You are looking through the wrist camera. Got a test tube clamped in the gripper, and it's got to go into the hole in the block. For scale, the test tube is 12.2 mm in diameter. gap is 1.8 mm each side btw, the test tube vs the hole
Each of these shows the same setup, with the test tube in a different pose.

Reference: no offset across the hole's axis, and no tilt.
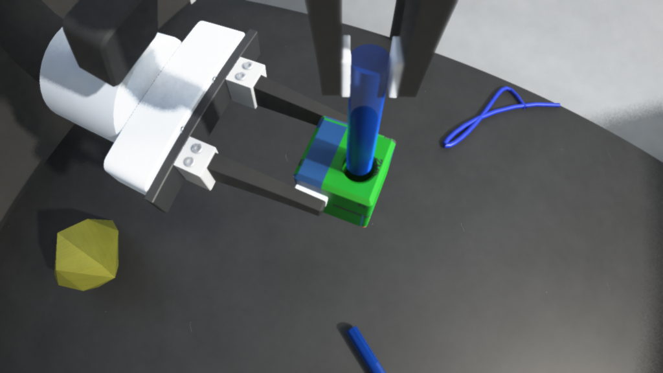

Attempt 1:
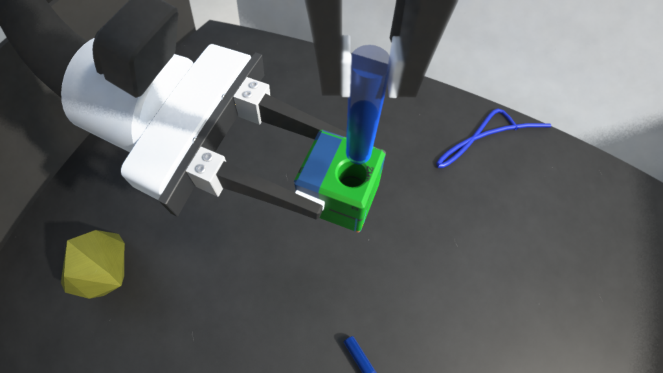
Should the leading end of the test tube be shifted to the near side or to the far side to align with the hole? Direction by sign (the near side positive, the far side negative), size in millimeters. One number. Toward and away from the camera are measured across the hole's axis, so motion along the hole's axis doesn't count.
-1
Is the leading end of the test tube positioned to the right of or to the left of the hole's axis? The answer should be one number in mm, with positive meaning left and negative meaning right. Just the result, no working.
-2
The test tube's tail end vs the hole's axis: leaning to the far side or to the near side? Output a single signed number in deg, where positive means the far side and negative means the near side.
-10
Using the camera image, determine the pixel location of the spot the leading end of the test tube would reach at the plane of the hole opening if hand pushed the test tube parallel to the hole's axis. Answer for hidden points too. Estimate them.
[356, 174]
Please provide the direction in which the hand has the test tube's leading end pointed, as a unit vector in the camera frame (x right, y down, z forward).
[0.02, 0.27, 0.96]
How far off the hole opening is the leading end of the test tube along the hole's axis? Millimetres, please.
23 mm

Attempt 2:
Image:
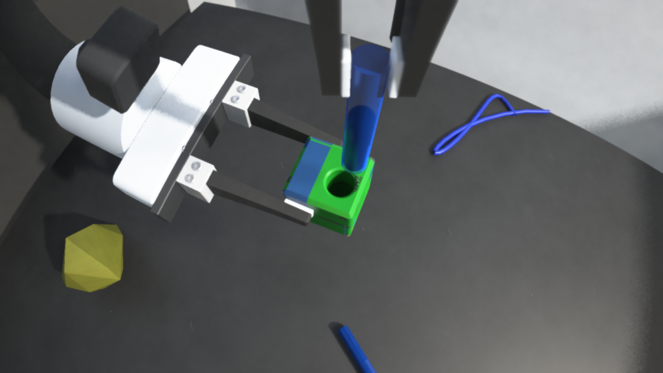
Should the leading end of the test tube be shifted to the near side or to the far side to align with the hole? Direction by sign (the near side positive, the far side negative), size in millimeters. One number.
1
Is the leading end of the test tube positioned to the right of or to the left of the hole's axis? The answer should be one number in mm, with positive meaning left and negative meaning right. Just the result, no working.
-6
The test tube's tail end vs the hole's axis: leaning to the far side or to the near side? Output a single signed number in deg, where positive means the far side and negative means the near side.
-1
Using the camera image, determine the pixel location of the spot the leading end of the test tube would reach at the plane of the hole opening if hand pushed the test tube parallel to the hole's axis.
[352, 182]
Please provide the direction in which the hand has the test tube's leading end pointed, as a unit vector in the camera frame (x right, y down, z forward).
[-0.01, 0.35, 0.94]
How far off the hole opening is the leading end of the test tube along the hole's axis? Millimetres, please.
24 mm

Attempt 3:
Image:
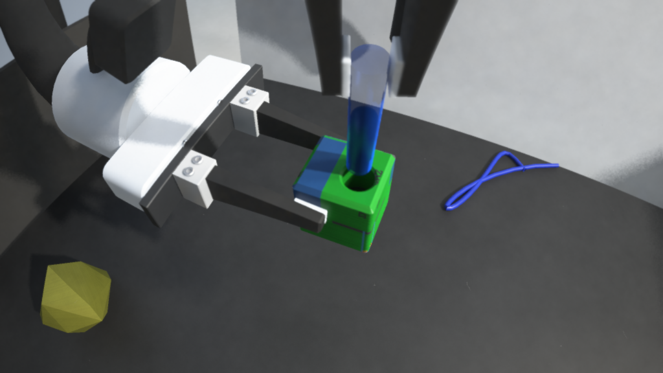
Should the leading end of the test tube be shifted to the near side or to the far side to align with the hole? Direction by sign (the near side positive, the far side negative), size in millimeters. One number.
5
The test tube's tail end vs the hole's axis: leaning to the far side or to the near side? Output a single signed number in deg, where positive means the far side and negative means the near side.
-15
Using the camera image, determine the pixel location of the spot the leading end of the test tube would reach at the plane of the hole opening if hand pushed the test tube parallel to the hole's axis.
[358, 168]
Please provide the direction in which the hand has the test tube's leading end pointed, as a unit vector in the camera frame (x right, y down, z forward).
[0.02, 0.36, 0.93]
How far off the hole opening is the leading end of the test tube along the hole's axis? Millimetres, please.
3 mm

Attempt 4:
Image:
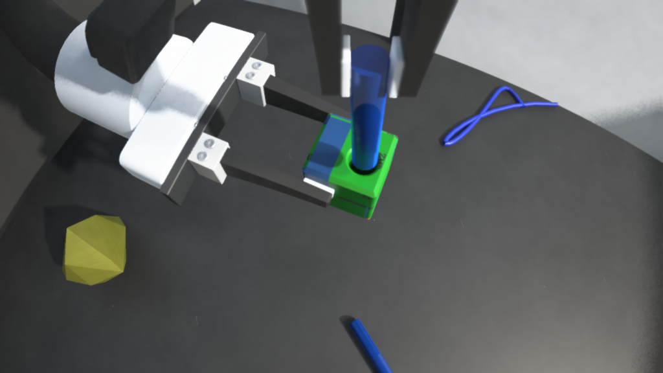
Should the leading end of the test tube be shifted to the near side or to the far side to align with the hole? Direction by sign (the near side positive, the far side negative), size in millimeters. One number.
-5
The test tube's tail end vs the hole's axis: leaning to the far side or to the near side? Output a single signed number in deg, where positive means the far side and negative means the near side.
-3
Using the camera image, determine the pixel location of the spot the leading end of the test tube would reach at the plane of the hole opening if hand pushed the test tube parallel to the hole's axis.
[363, 168]
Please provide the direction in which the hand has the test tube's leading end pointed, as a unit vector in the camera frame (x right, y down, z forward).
[0.06, 0.32, 0.95]
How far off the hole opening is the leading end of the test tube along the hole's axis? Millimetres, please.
11 mm

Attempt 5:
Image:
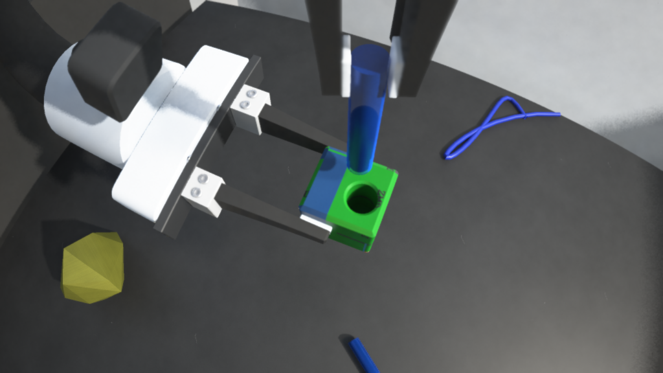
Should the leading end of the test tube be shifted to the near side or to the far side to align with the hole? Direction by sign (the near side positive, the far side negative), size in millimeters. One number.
12
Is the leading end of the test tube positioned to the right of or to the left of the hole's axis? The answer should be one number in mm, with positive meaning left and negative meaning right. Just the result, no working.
4
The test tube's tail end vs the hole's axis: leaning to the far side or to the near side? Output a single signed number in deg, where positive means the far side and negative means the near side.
0
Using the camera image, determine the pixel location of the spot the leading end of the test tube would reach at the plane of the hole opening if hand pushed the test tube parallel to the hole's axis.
[358, 173]
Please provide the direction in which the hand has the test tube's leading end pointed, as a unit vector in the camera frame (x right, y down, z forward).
[0.02, 0.35, 0.93]
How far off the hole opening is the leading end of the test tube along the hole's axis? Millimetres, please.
12 mm

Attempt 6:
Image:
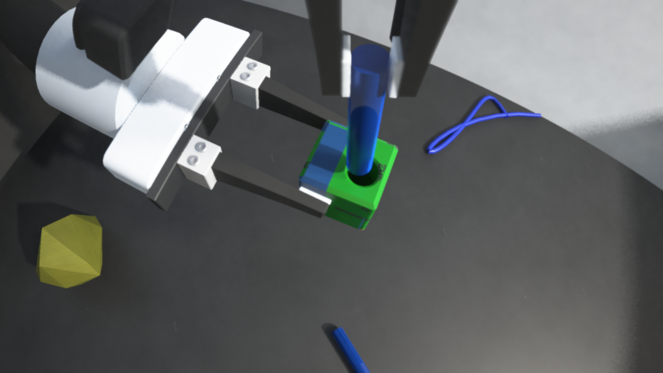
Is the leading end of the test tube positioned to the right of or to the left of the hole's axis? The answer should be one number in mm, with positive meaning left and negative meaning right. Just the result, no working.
3
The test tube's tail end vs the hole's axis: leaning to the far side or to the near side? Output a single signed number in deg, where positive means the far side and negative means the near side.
-2
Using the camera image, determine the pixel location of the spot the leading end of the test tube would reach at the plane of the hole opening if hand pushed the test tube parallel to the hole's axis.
[357, 170]
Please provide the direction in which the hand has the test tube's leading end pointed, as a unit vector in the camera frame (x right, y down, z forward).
[0.02, 0.36, 0.93]
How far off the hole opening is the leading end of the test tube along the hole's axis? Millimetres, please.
7 mm

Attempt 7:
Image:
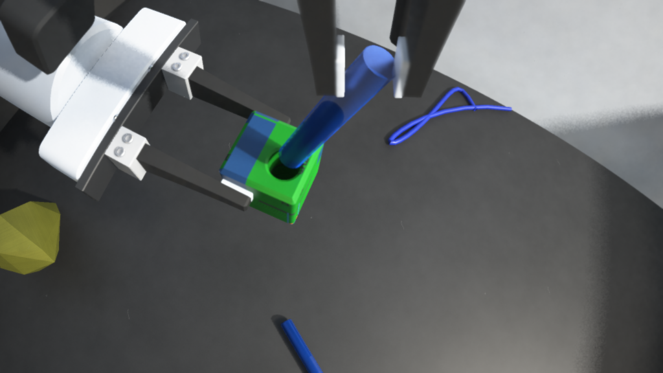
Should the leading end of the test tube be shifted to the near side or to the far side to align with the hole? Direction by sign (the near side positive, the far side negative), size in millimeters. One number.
1
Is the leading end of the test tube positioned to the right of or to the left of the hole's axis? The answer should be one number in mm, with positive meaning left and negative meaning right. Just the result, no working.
-3
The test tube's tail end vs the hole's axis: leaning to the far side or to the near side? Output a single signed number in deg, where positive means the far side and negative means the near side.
0
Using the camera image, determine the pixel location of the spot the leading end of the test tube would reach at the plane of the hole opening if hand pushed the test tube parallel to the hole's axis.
[290, 162]
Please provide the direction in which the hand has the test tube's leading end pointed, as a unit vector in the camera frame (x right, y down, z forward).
[-0.44, 0.31, 0.84]
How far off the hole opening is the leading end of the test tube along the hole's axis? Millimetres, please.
7 mm
